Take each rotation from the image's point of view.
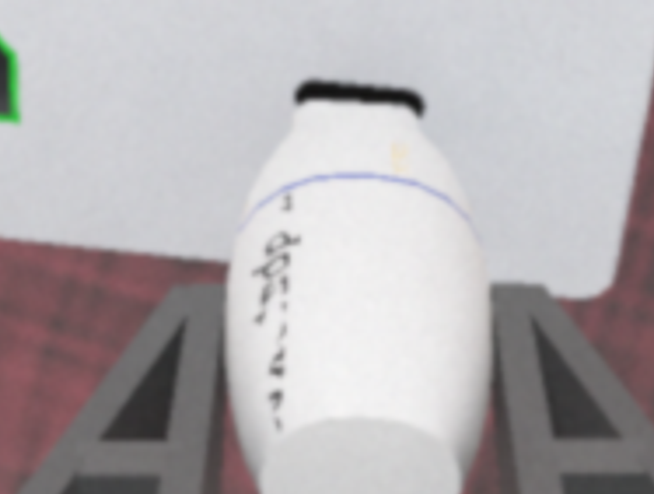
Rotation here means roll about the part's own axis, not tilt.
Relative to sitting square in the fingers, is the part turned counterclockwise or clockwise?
Clockwise
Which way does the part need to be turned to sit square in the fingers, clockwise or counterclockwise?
Counterclockwise
